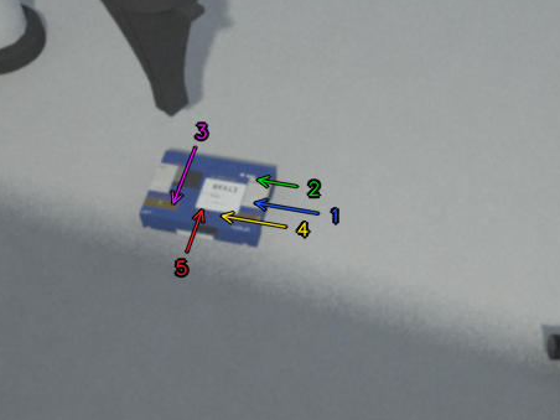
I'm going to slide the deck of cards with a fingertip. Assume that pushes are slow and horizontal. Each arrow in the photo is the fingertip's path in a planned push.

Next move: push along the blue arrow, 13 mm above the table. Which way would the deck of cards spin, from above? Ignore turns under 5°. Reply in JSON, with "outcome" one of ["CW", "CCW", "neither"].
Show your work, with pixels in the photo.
The push goes from (317, 213) to (256, 203).
In the photo, it goes mostly left.
The center of mass is at (210, 197).
The push's line passes through the center of mass.
Pushing left, through the center of mass, slides it with almost no turn.
Answer: {"outcome": "neither"}
